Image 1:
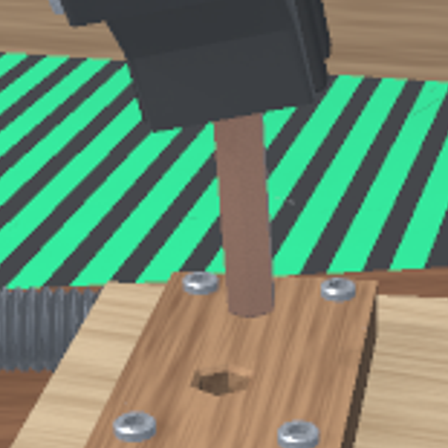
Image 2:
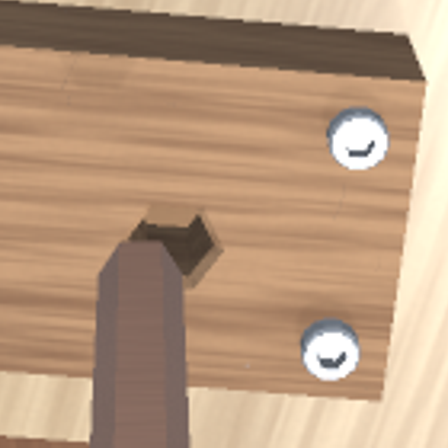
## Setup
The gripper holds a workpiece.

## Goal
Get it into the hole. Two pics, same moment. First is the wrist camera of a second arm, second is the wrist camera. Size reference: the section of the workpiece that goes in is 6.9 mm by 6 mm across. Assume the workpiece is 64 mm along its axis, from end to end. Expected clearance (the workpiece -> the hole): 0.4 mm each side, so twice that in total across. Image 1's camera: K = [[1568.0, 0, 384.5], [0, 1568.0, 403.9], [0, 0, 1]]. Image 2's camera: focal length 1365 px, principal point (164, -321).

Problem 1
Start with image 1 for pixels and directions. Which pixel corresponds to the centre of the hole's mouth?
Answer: (223, 379)
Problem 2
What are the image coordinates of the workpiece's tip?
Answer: (251, 308)
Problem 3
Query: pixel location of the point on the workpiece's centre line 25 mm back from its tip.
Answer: (239, 131)
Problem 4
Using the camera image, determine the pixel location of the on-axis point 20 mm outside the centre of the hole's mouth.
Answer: (217, 243)
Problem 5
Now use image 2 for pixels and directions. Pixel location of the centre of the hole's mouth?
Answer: (171, 246)
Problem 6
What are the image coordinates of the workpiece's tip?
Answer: (140, 271)
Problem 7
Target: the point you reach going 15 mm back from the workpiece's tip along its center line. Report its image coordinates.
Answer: (140, 407)
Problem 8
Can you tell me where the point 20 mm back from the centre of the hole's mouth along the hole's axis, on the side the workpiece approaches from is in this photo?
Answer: (173, 406)
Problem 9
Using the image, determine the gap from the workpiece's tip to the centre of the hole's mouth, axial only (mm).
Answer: 9 mm
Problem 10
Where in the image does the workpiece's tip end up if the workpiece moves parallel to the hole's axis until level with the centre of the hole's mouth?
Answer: (141, 205)
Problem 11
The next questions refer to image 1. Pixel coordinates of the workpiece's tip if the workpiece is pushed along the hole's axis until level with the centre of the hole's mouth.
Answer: (254, 370)
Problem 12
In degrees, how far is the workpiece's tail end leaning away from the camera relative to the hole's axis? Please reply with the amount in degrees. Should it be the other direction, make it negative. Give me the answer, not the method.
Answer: -1
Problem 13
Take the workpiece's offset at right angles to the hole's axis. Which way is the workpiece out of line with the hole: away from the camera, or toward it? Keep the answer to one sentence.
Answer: It is out of line away from the camera.
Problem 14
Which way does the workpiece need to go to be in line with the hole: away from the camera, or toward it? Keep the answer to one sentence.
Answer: It needs to go toward the camera.
